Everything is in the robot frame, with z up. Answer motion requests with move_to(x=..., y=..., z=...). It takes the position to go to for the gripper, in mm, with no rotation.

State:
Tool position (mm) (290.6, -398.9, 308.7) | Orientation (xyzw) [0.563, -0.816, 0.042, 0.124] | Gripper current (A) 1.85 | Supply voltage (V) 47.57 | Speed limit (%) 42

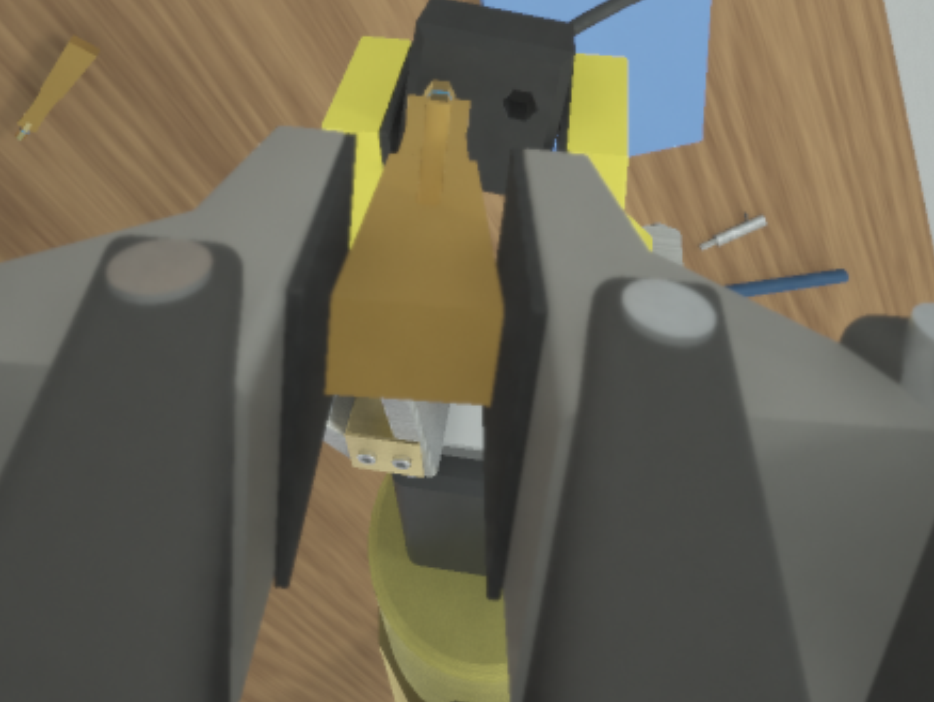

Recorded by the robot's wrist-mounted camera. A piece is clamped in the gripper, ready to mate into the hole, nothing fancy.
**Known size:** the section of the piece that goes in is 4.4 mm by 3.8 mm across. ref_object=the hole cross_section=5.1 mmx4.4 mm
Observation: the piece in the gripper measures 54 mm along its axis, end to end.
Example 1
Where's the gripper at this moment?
(290.6, -398.9, 308.7)
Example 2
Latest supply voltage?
47.57 V
